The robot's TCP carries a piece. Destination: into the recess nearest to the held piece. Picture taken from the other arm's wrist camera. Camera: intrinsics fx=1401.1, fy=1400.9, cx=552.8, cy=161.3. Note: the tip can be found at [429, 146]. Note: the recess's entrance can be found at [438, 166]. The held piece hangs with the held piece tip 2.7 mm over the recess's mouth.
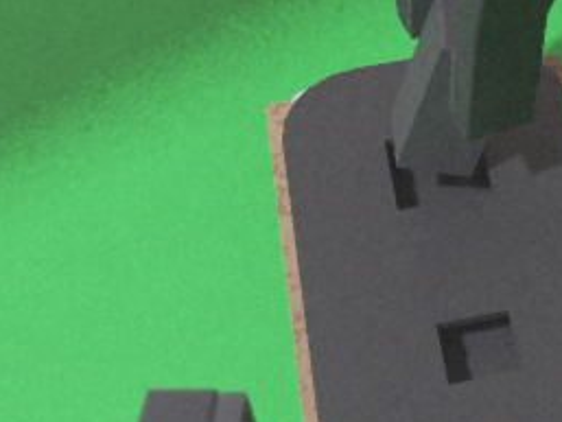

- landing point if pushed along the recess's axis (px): [431, 155]
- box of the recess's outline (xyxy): [384, 124, 494, 210]
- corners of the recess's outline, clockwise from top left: [384, 140], [476, 124], [494, 192], [397, 210]

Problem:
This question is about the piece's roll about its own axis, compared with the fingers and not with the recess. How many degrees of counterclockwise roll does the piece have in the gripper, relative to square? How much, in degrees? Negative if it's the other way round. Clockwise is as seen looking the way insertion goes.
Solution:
-19

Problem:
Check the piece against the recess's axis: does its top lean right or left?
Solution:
right

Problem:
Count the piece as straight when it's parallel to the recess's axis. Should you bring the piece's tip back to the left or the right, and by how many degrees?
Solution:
The right, 21°
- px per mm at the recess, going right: 5.1

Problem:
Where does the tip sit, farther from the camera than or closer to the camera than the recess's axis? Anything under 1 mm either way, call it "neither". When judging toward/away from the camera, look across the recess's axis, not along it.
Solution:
farther
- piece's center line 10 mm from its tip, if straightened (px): [425, 111]

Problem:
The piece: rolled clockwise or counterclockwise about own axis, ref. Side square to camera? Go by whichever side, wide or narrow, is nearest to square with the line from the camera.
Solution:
counterclockwise
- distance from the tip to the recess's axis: 3.2 mm
